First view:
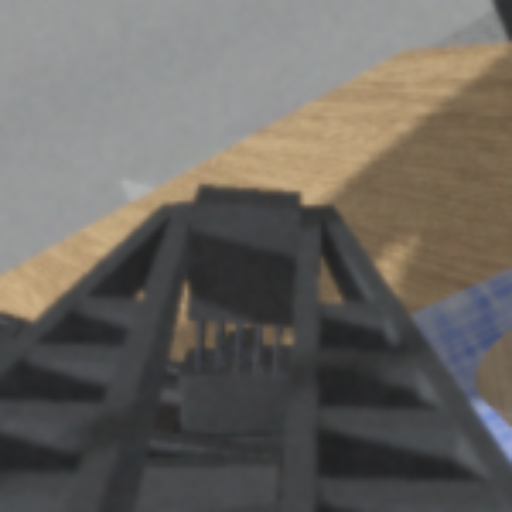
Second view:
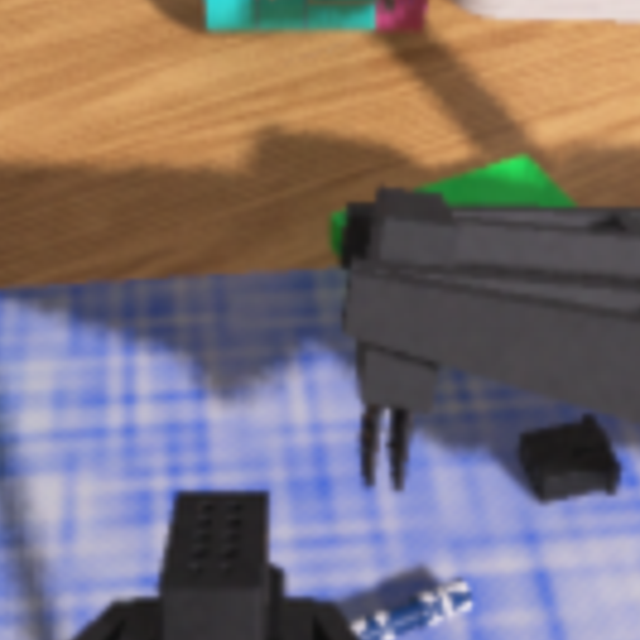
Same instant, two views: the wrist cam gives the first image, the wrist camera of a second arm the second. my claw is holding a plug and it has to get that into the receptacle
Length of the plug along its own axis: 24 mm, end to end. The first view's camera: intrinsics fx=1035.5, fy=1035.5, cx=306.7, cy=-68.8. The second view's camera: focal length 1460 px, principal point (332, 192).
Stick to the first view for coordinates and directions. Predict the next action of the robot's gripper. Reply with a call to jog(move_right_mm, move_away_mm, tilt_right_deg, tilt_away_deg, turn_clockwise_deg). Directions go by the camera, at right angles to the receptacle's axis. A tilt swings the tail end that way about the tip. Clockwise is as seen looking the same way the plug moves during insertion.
jog(0.1, 14.5, -7, 8, 0)
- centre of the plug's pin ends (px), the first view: (237, 365)
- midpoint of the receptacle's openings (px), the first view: (238, 359)
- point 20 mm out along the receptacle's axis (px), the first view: (229, 225)
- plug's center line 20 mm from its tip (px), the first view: (246, 224)
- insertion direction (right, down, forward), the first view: [0.06, 1.00, 0.05]
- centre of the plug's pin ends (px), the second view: (379, 466)
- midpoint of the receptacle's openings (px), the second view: (216, 536)
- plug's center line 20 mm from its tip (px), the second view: (410, 246)
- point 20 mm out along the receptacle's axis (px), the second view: (210, 327)
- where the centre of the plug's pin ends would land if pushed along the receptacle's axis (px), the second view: (379, 525)
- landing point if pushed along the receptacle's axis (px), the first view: (240, 409)
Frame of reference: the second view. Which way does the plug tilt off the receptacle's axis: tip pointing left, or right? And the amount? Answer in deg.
left, 7°
